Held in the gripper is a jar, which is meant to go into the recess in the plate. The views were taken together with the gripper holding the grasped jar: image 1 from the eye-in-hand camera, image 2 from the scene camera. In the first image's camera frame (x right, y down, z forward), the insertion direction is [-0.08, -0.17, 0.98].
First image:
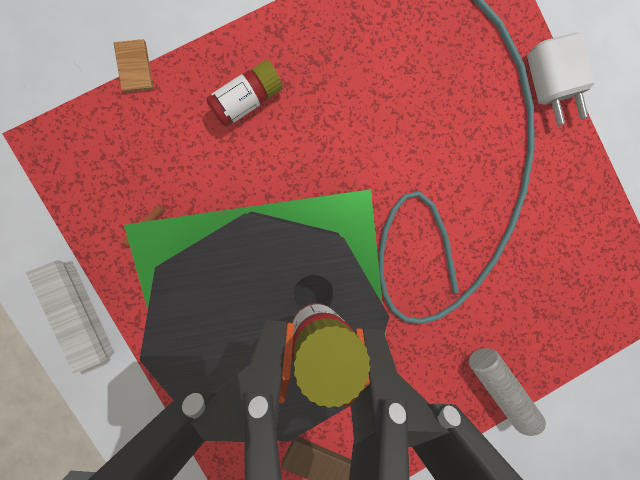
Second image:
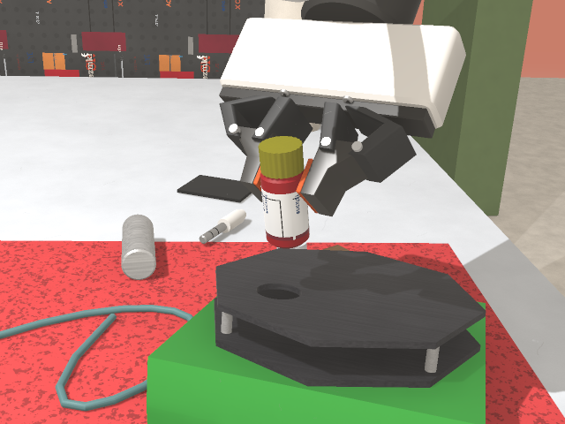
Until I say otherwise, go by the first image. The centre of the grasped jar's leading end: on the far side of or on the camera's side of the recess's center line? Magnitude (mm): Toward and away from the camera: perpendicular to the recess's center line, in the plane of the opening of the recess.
4.7 mm to the far side
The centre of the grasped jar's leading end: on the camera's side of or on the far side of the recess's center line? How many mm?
4.7 mm to the far side
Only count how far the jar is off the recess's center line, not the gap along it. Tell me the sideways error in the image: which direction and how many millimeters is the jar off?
Left, 1.3 mm
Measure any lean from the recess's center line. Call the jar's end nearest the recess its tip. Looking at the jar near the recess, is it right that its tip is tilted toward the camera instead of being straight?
No
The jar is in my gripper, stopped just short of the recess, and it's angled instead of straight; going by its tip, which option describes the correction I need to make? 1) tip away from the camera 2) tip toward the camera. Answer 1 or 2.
2
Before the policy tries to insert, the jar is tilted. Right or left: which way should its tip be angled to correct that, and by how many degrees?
Right, 4 degrees
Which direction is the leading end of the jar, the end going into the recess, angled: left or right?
left
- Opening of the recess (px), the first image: (313, 294)
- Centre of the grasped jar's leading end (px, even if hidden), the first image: (315, 326)
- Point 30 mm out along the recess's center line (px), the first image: (317, 321)
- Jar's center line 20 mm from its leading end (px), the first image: (320, 337)
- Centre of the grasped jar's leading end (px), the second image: (288, 239)
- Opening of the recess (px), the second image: (278, 291)
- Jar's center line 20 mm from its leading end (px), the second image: (285, 202)
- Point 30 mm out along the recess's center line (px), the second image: (283, 230)
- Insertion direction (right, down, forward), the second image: [-0.07, 0.97, 0.24]
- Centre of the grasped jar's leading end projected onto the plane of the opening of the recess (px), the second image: (284, 288)
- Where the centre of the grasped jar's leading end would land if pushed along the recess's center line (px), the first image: (312, 303)
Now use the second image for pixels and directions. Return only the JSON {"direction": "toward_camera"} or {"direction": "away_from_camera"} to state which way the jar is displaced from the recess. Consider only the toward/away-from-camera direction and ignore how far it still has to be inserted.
{"direction": "away_from_camera"}
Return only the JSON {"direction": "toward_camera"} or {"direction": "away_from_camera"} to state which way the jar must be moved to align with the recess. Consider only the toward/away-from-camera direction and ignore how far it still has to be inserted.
{"direction": "toward_camera"}
